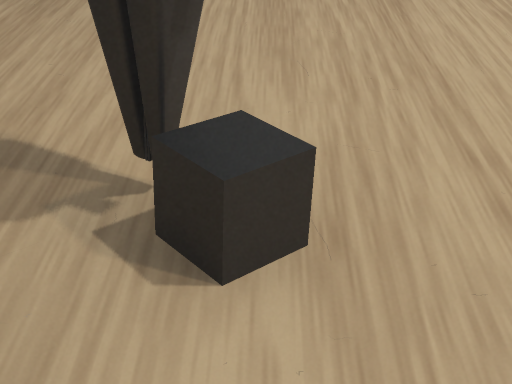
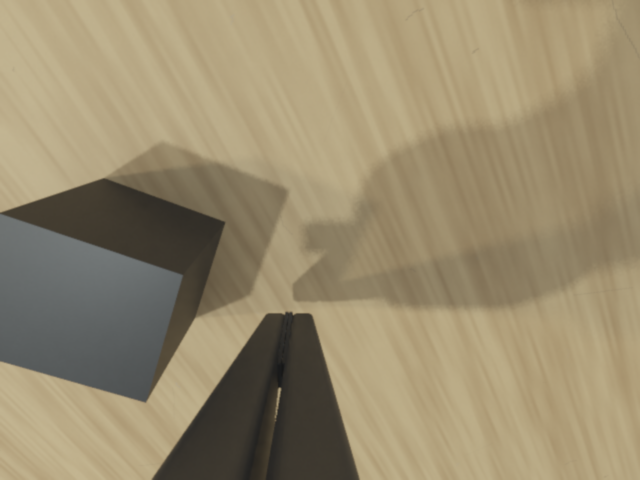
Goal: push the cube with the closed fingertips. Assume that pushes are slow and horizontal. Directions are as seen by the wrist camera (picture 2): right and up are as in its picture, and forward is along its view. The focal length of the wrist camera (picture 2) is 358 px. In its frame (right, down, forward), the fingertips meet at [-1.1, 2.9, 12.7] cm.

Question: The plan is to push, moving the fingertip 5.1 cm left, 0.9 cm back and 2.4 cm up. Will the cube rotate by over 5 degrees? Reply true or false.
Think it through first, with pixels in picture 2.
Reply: The push goes from [289, 321] to [130, 254].
In picture 2, it goes mostly left.
The center of mass is at [122, 279]. Projected to the push's height, it's at [133, 270].
The push's line passes above the center of mass.
Pushing left, above the center of mass, turns it counterclockwise.
Answer: true
